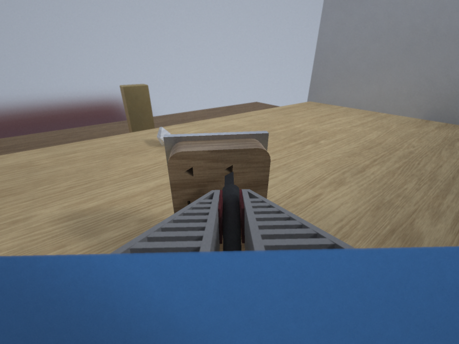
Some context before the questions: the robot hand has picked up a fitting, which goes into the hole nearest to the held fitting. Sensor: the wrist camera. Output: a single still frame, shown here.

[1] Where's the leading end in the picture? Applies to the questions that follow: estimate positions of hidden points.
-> (230, 175)
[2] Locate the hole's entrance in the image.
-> (229, 169)
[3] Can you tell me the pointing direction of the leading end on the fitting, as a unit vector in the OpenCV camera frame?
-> [-0.01, -0.47, 0.88]
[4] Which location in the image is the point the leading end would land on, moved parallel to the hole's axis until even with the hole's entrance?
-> (228, 168)
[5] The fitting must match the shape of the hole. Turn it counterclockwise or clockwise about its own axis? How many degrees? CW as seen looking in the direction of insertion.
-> Unclear from this view: somewhere between 26° clockwise and 3° counterclockwise. I'd look again from closer, or from another side.
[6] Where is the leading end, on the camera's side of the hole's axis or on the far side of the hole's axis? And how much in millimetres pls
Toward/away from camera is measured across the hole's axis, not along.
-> 1 mm to the camera's side
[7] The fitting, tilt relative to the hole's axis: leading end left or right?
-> Right
